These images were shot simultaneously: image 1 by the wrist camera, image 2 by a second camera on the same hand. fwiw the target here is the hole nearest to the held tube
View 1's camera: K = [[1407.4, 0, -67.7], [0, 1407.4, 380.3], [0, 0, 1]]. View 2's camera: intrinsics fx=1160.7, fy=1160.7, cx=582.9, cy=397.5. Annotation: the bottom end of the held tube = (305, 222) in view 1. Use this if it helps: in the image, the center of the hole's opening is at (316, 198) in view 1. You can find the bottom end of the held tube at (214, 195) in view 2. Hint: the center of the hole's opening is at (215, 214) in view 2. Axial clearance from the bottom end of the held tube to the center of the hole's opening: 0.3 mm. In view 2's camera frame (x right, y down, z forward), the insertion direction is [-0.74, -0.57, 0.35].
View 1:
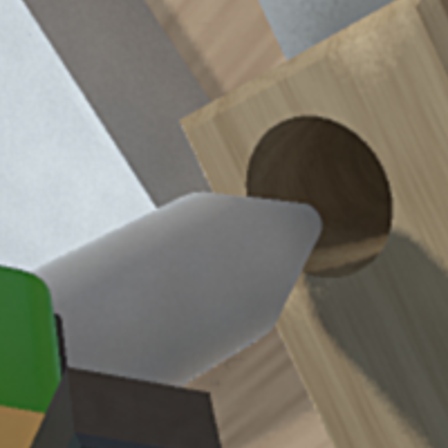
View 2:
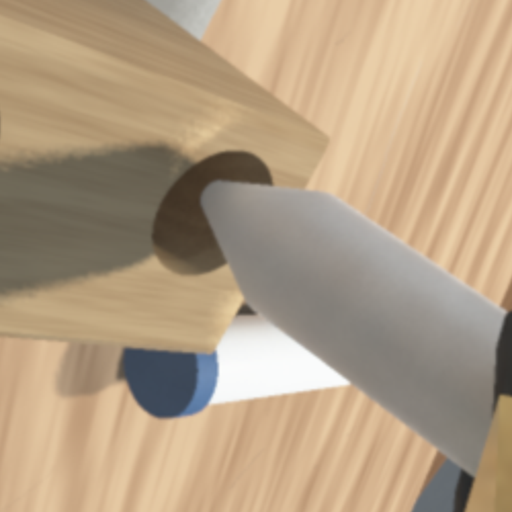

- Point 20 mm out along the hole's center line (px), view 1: (221, 247)
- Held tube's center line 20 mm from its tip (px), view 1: (205, 276)
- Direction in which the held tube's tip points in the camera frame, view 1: [0.74, -0.39, 0.54]
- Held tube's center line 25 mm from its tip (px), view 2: (332, 280)
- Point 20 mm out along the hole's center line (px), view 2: (303, 287)
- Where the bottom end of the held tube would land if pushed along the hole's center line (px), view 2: (213, 194)
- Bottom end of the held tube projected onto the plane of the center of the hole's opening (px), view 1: (306, 221)

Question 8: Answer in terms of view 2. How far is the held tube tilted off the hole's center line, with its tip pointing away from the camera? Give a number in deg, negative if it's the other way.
+1

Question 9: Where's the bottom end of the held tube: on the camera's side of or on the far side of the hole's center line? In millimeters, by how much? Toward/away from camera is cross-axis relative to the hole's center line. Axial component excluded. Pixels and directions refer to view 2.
3.0 mm to the camera's side

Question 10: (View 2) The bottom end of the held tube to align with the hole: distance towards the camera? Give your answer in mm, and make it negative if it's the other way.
-3.0

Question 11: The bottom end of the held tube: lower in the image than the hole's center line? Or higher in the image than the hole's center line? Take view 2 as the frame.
Higher

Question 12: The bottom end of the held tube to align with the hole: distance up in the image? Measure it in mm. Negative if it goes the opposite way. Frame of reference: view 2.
-2.1

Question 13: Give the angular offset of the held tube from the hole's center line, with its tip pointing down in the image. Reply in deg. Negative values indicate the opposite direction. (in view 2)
+3
